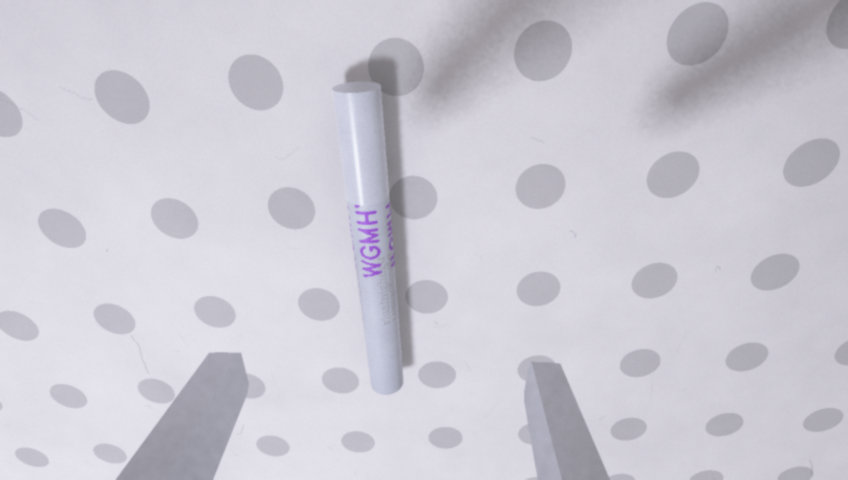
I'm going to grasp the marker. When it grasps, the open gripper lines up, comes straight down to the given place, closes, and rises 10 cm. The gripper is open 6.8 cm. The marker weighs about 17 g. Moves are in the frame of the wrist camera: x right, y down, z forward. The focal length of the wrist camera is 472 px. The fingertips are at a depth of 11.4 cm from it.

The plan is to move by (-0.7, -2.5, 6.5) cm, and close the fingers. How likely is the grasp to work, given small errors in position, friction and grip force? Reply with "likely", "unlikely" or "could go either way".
unlikely

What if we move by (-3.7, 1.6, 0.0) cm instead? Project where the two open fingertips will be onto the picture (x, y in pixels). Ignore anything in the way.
(91, 436) and (371, 445)

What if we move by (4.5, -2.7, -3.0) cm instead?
(434, 261) and (821, 272)
